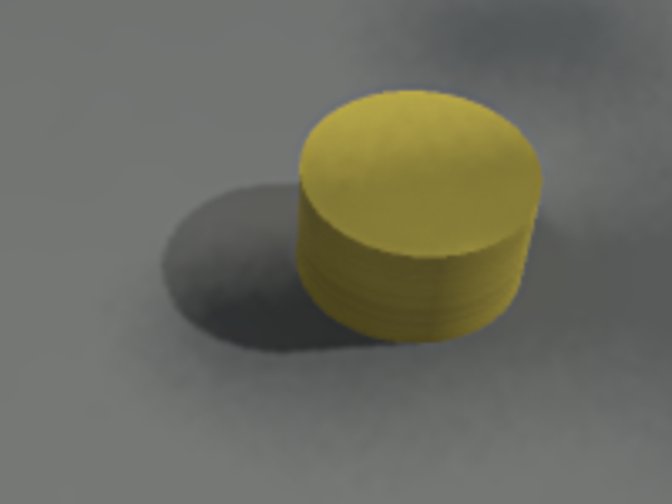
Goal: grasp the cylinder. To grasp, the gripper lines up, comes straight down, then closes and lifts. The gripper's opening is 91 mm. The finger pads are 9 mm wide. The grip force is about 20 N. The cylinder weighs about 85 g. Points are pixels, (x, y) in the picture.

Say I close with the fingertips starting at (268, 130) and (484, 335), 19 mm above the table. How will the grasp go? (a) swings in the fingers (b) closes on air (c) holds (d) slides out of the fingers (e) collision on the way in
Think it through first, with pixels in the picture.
Way in: clear.
The fingers overlap it by 13 mm from their tips.
Width at the pads: 57 mm
Once gripped, the pads press on it about 20° from head-on.
Weight: about 85 g
Center of mass: (414, 215), 14 mm horizontally from the middle of where it's gripped
The pads can hold that.
Answer: c
